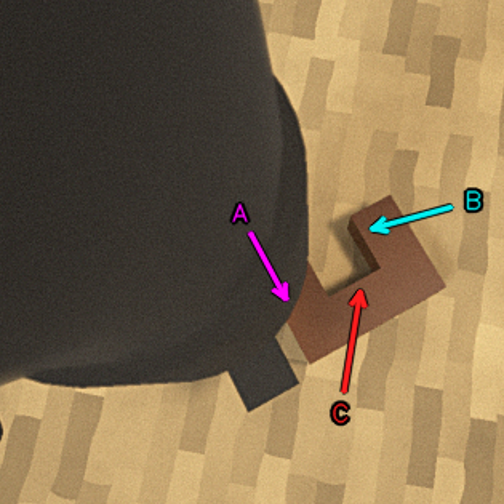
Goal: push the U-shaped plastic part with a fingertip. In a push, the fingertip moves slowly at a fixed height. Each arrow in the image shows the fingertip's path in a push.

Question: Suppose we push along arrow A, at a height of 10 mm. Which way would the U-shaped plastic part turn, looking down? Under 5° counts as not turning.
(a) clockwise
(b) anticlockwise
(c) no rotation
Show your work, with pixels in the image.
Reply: The push goes from (250, 233) to (285, 298).
In the image, it goes mostly down.
The center of mass is at (352, 286).
The push's line passes left of the center of mass.
Pushing down, left of the center of mass, turns it counterclockwise.
Answer: b
